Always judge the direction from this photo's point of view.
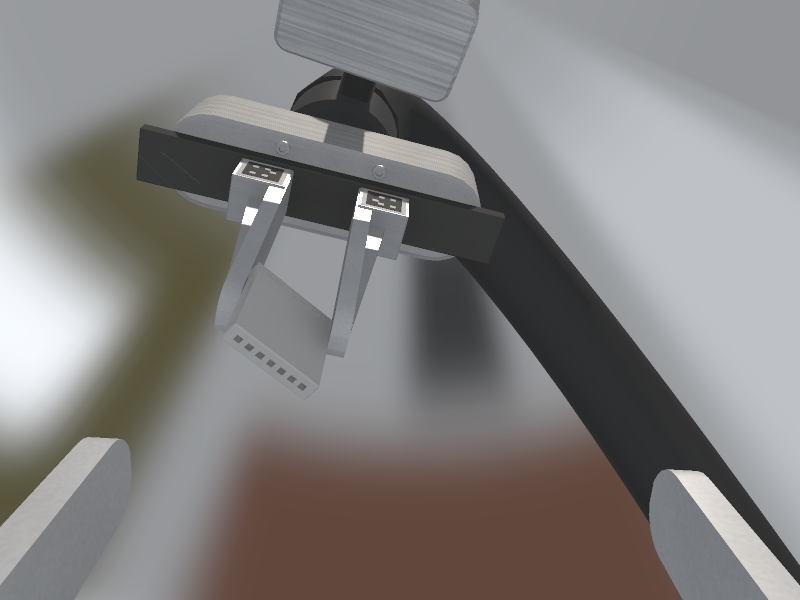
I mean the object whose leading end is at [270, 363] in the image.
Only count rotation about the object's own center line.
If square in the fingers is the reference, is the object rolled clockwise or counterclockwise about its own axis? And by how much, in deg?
30 degrees clockwise
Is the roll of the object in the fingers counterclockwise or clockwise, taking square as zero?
clockwise
